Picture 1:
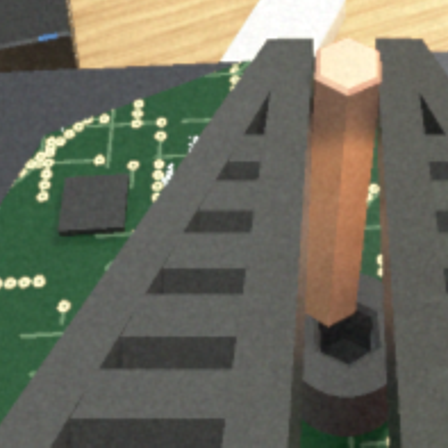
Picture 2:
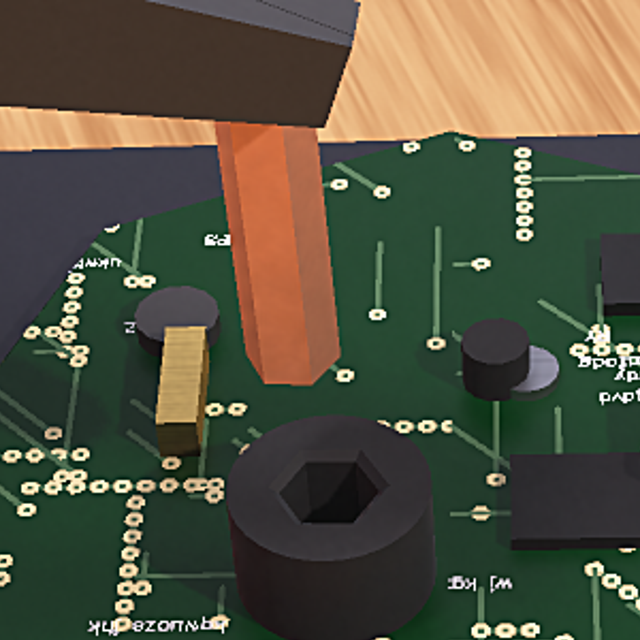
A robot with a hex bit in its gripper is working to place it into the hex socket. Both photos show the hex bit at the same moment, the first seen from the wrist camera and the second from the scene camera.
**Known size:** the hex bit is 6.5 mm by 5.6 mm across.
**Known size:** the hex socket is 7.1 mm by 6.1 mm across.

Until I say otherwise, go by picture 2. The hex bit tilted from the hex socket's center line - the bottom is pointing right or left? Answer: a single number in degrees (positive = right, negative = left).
1.1
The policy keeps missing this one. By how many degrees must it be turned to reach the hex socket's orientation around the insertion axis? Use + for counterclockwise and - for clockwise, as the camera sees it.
4.5°
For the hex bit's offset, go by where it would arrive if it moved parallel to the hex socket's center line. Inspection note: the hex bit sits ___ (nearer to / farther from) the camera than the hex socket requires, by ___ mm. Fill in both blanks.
Farther from, 2.5 mm
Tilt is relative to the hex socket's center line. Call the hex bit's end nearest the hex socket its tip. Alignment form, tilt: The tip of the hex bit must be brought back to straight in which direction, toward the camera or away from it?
The tip must be brought back 2.0° toward the camera.
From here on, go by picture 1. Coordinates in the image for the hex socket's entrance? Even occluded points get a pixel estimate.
(346, 331)
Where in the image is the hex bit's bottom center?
(328, 298)
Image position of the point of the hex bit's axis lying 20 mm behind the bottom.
(337, 185)
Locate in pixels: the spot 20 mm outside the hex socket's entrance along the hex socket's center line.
(350, 226)
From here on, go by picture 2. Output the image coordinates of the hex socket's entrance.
(328, 486)
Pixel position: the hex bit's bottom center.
(293, 359)
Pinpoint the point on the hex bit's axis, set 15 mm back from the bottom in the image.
(273, 193)
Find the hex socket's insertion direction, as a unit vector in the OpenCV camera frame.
[0.06, 0.70, 0.71]
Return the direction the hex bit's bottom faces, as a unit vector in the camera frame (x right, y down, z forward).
[0.08, 0.67, 0.73]
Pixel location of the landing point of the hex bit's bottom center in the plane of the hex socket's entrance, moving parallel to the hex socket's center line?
(303, 464)
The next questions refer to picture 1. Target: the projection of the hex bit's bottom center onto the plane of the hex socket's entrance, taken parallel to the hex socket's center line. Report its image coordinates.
(327, 348)
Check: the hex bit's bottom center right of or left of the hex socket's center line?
Left
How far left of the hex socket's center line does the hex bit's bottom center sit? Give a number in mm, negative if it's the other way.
2.1
